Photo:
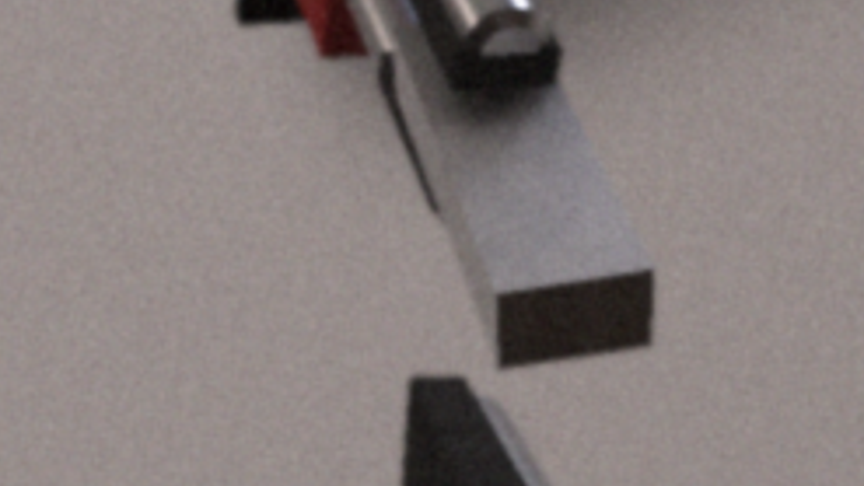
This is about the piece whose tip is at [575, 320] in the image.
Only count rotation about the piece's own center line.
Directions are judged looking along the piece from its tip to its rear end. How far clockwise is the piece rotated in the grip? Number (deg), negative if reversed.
-9.5
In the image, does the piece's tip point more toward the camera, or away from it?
Toward
